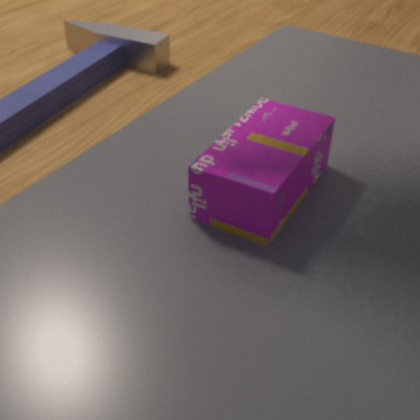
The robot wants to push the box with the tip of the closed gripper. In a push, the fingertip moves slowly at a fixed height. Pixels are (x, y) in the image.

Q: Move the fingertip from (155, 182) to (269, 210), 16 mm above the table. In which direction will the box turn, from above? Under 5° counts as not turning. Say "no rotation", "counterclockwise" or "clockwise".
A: counterclockwise
